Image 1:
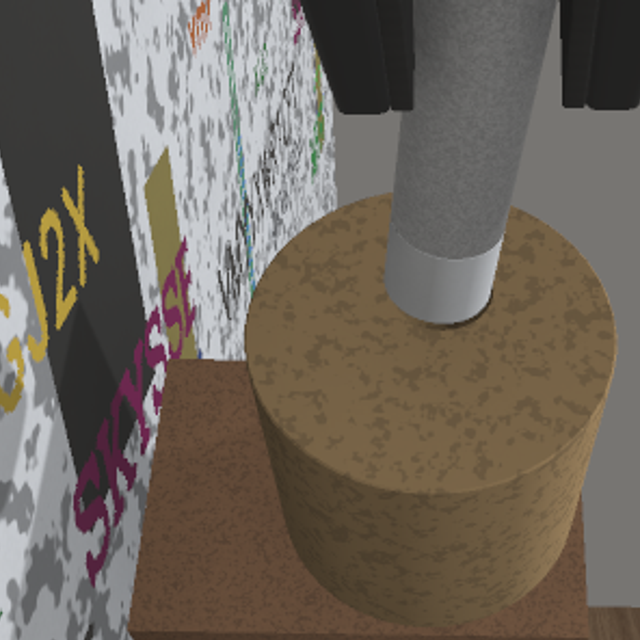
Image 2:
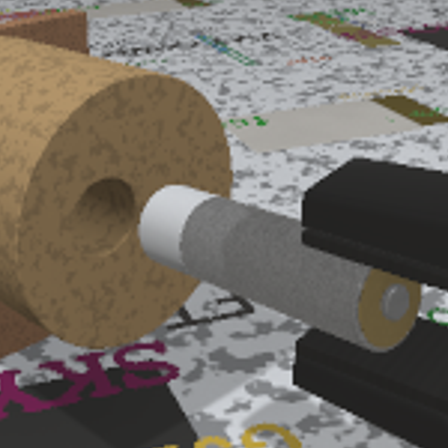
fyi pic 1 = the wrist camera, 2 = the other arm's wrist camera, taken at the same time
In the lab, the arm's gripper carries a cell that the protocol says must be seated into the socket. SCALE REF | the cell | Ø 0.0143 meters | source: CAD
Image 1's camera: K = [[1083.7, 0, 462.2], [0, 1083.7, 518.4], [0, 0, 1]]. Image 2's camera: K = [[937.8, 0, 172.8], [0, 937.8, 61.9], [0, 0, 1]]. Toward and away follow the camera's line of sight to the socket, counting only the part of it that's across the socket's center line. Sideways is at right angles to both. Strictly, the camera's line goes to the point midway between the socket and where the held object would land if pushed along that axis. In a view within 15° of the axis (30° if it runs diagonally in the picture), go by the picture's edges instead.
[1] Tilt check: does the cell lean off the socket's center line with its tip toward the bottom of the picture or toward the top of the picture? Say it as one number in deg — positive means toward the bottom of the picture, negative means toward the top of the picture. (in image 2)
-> 2
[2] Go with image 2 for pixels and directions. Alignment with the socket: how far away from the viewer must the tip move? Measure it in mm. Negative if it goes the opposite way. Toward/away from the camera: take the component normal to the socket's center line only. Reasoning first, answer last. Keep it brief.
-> Image 2: tip at (170, 223), socket at (104, 217)
Image 1: tip at (437, 284), socket at (441, 288)
Let g be the gap along the axis, d the offset away from image 2's camera, and s the offset downward in image 2
s ≈ -3.5 mm
In image 2 it looks 11.2 mm out along the axis: 0.68 g + 0.73 d + 0.01 s = 11.2
In image 1 it looks 0.5 mm out along the axis: 0.63 g - 0.65 d + 0.44 s = 0.5
Solving: g = 9.7 mm, d = 6.3 mm
So: -6.3
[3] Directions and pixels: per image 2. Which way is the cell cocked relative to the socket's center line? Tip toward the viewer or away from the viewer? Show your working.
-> Tip at (170, 223)
50 mm back along its center line: (391, 301)
If it were straight, that would be at (410, 324)
The difference has a component of 23.3 px toward the viewer
At about 3.67 px/mm, that's 23.3 / 3.67 = 6.3 mm
Its back end leans asin(6.3 / 50) = 7° that way, so its tip points away from the viewer
So: Away
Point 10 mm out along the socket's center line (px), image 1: (443, 241)
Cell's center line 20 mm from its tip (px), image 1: (457, 165)
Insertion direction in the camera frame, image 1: [-0.03, 0.45, 0.89]
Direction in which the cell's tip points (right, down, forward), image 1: [-0.14, 0.52, 0.84]
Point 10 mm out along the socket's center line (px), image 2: (140, 233)
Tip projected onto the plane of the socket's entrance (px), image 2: (135, 209)
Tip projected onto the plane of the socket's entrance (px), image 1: (436, 328)
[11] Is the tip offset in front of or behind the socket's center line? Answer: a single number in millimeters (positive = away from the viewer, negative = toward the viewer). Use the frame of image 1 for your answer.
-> -7.2
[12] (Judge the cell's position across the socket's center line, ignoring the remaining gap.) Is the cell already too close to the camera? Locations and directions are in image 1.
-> Yes
